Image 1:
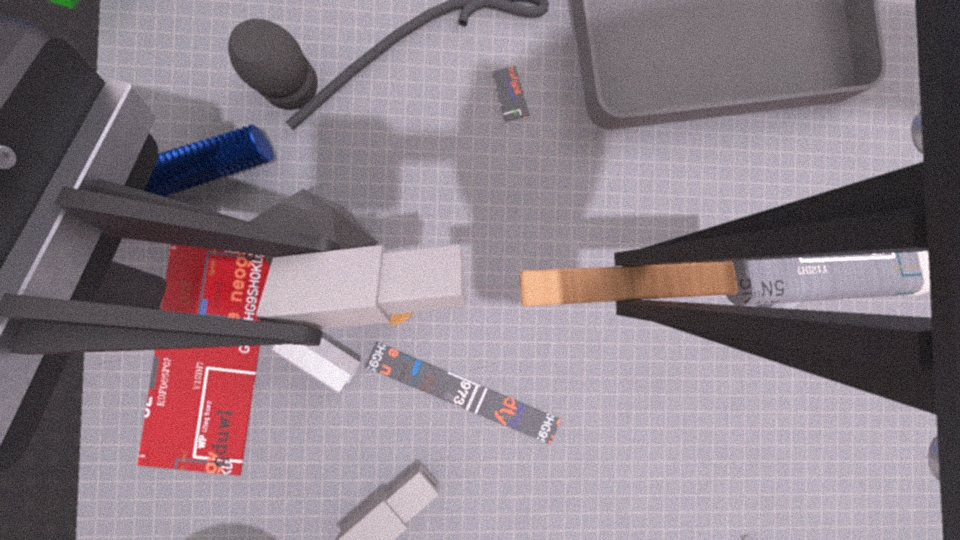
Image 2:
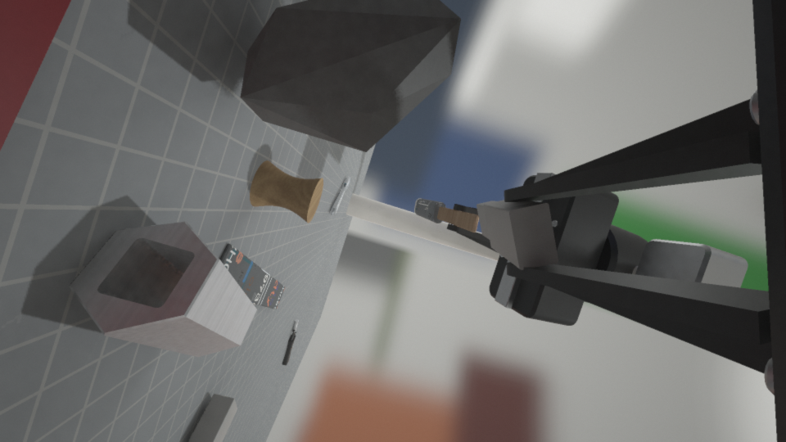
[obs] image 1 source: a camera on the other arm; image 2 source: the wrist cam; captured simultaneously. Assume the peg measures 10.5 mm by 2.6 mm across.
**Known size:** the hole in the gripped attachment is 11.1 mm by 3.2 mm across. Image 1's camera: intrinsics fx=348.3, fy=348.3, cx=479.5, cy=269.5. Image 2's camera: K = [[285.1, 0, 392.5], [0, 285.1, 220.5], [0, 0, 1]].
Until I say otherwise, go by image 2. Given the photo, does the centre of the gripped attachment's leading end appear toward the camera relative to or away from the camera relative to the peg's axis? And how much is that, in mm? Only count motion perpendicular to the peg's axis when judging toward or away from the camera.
toward, 2.8 mm

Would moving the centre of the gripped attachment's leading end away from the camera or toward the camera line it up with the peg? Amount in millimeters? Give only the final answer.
away, 2.8 mm

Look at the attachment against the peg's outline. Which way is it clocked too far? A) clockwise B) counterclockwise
B

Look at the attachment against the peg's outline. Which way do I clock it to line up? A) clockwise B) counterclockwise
A

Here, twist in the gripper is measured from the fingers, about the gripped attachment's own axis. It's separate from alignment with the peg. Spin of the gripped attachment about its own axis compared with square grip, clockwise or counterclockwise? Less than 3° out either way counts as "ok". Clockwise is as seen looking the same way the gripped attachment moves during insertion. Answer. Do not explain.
counterclockwise

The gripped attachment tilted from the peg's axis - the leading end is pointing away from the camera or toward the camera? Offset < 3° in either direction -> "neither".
away

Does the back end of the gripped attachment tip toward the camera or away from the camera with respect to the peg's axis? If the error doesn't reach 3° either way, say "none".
toward

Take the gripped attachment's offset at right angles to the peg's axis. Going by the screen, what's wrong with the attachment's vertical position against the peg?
It's high

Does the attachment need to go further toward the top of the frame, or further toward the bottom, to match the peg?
Further toward the bottom

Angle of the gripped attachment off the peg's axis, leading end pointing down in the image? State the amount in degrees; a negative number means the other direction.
-3

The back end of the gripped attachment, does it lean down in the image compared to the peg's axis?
yes
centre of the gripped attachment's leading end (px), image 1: (462, 275)
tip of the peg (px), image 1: (520, 288)
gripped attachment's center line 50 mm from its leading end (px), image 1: (299, 292)
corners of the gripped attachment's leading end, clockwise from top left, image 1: (459, 243), (464, 259), (466, 307), (461, 293)
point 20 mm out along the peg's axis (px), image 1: (452, 292)
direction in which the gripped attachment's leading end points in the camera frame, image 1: [0.99, -0.11, -0.06]
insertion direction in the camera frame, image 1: [0.99, -0.04, 0.14]
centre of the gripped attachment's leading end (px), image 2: (487, 218)
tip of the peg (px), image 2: (476, 223)
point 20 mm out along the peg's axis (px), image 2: (493, 229)
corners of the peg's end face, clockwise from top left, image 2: (476, 216), (478, 216), (475, 231), (473, 231)
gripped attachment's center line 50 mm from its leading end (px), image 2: (525, 233)
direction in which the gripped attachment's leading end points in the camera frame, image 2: [0.07, -0.12, 0.99]
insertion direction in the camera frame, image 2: [-0.15, -0.12, 0.98]
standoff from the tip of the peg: 16.5 mm
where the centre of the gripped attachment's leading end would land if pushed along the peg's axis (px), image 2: (474, 214)
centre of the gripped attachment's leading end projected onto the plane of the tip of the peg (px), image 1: (517, 272)

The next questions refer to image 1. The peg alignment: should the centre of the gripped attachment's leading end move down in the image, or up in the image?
down

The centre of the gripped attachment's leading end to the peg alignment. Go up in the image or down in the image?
down
